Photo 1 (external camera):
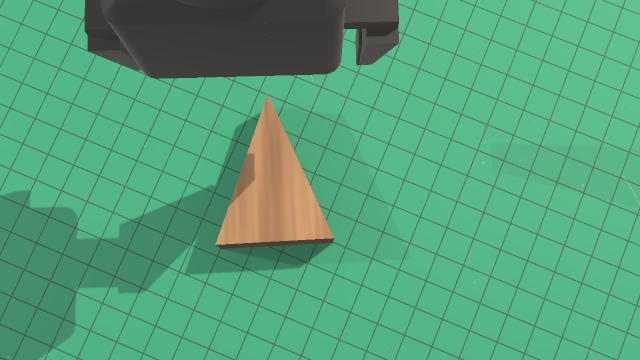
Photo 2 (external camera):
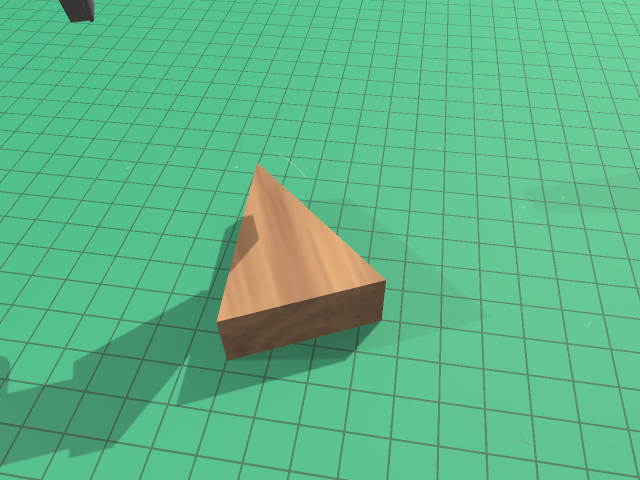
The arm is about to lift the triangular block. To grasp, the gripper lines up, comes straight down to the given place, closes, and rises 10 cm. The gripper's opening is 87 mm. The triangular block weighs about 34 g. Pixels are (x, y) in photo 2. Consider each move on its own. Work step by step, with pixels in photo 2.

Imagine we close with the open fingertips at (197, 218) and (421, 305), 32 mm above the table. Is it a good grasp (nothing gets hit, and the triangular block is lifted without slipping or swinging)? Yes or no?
Way in: clear.
Between the pads: nothing. They close 7 mm short of it.
Answer: No

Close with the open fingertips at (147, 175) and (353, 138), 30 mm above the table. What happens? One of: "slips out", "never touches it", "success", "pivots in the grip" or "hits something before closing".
Way in: clear.
Between the pads: nothing. They close 5 mm short of it.
Answer: never touches it
